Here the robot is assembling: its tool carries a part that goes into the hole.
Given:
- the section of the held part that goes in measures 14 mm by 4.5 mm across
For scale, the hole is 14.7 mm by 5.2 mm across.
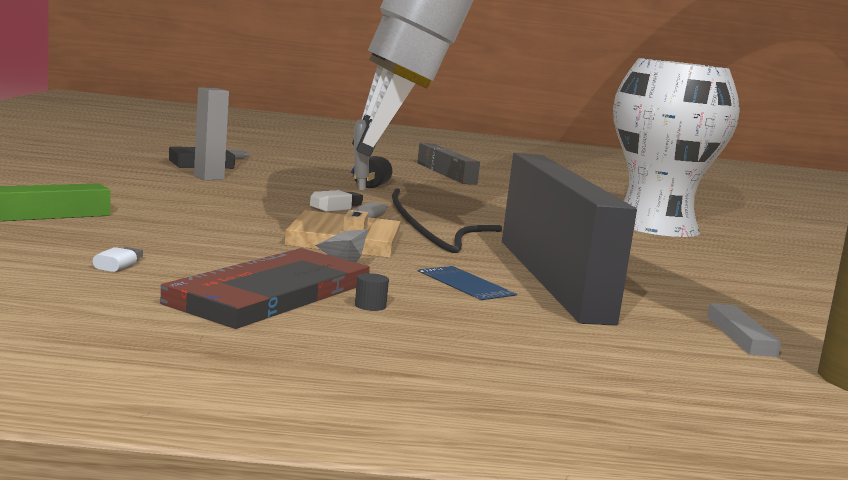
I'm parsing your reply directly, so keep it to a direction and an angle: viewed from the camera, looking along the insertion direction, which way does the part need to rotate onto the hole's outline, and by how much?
clockwise 14°

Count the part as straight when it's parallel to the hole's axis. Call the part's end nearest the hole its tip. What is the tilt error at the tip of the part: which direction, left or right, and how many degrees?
Right, 5°

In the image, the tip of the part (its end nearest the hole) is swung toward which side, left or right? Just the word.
right

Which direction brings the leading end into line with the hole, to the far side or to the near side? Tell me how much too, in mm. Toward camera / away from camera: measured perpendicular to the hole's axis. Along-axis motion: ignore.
Hard to tell from this view: probably between 6.0 mm to the near side and 8.0 mm to the far side. A closer look or another angle would help.

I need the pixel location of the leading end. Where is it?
[361, 186]

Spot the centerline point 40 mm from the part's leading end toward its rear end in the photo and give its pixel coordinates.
[361, 131]

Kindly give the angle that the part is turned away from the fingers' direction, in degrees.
28°

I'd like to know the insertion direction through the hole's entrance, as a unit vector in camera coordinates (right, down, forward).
[-0.10, 0.97, 0.24]

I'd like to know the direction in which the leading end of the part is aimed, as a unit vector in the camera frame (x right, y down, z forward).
[-0.02, 0.91, 0.42]

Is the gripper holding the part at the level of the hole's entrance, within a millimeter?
no

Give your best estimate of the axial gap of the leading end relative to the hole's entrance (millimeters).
20.1 mm

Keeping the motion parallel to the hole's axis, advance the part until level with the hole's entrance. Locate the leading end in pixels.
[359, 214]
